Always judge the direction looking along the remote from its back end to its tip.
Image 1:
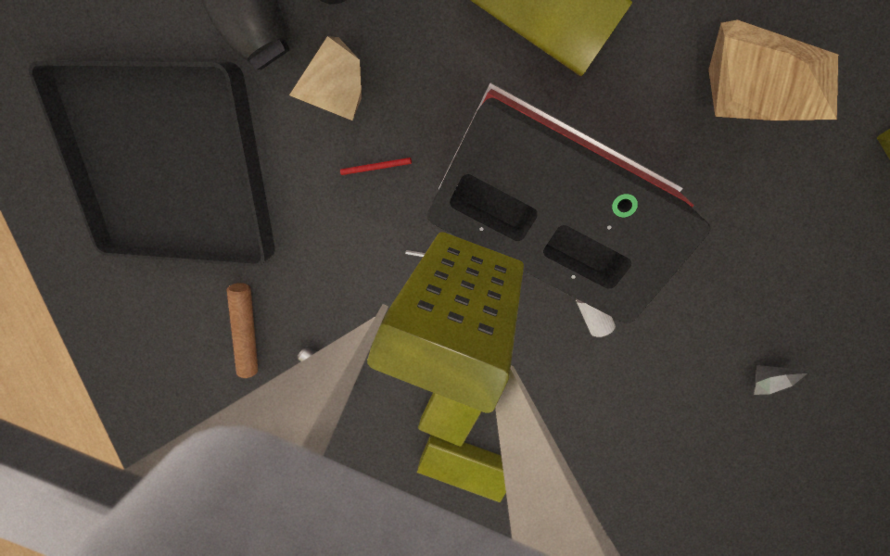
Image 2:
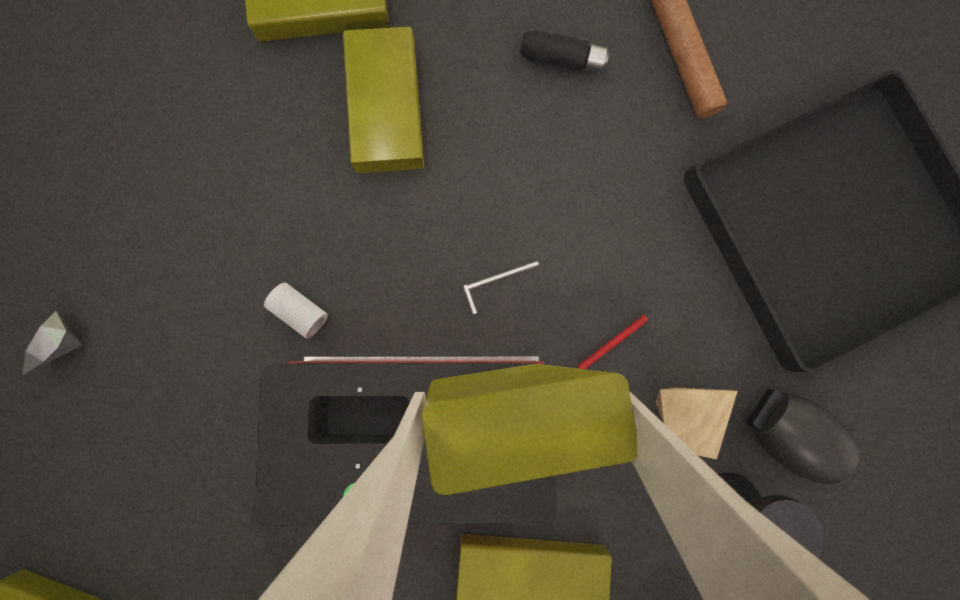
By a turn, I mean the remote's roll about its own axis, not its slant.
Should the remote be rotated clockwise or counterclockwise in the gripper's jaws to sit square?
Clockwise
